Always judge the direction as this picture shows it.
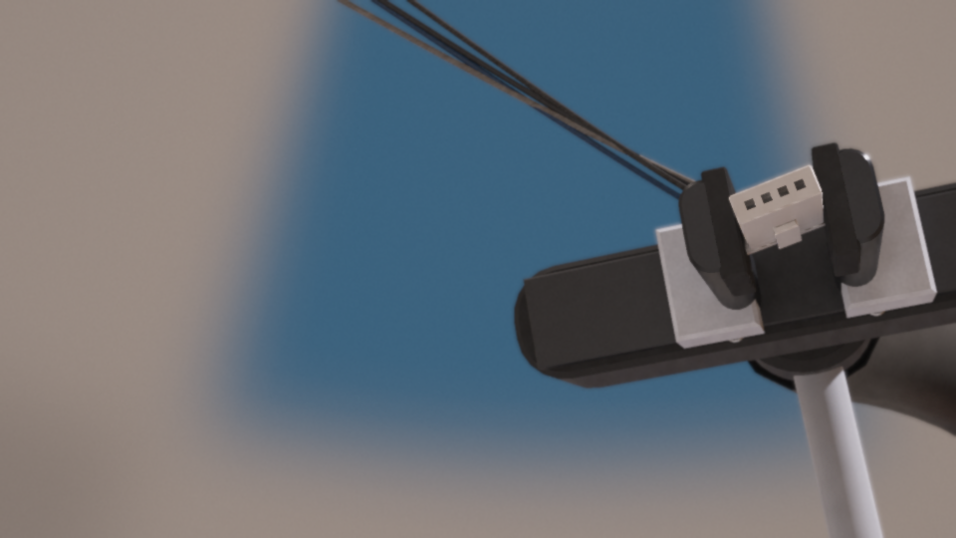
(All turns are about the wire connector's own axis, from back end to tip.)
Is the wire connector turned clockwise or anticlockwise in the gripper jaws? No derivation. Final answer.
Anticlockwise

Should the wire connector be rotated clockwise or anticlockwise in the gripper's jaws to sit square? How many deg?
Clockwise, 9.9°
